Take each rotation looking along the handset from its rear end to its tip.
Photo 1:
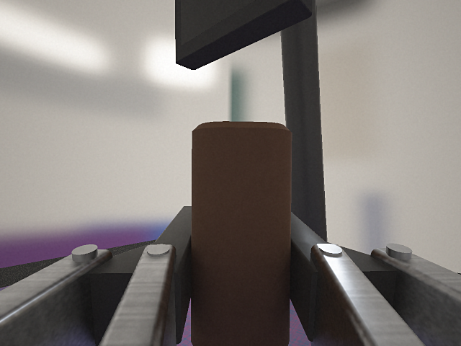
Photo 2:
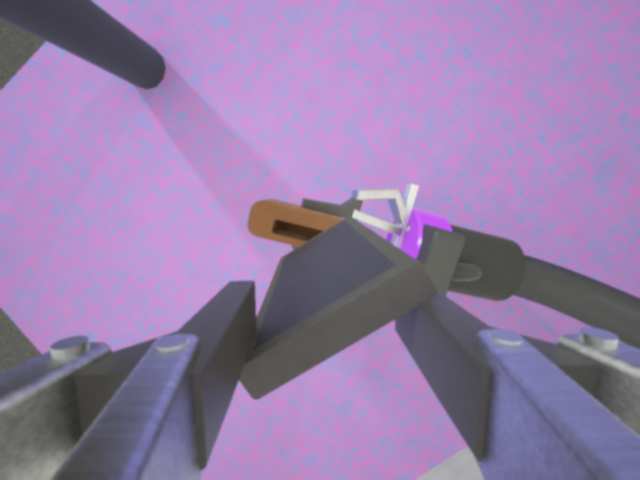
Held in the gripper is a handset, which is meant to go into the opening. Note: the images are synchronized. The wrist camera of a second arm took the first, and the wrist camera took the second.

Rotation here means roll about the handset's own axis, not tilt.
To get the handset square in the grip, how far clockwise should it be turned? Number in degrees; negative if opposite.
31
